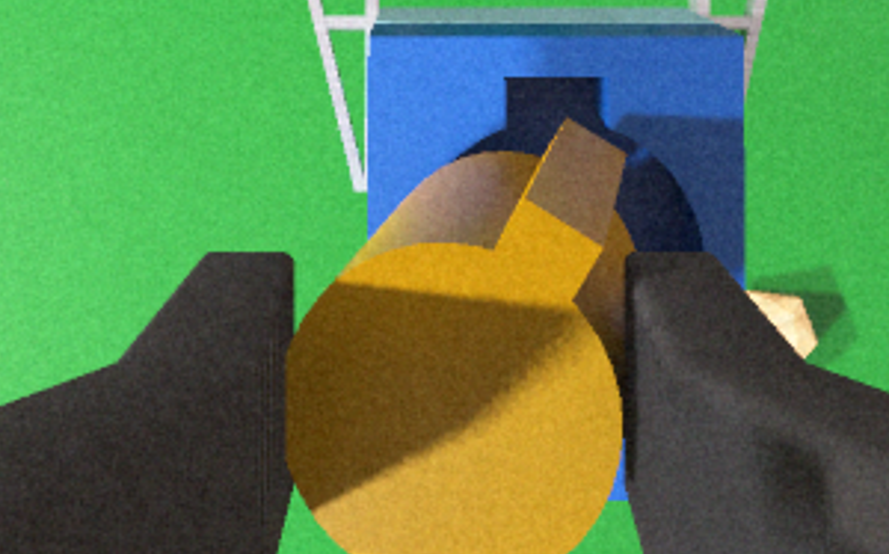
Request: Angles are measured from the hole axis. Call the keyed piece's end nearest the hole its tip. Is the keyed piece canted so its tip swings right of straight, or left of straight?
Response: Right
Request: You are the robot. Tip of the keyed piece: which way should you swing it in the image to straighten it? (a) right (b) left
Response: b
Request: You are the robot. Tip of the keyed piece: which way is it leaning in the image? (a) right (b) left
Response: a
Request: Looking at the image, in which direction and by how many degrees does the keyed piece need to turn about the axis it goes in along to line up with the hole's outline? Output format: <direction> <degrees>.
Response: counterclockwise 31
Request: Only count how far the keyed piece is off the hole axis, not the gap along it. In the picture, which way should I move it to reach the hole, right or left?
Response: right
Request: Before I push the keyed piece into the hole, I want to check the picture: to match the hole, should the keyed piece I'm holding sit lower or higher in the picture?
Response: higher
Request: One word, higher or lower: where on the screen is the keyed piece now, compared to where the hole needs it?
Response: lower
